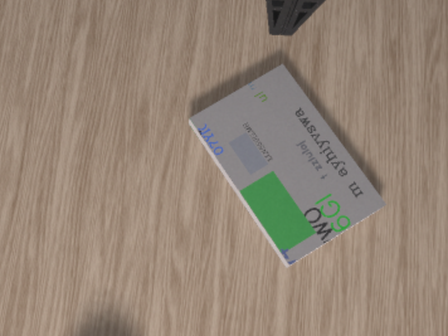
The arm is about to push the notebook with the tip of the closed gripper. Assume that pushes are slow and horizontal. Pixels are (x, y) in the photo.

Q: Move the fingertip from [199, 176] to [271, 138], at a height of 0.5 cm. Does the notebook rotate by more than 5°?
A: Yes.
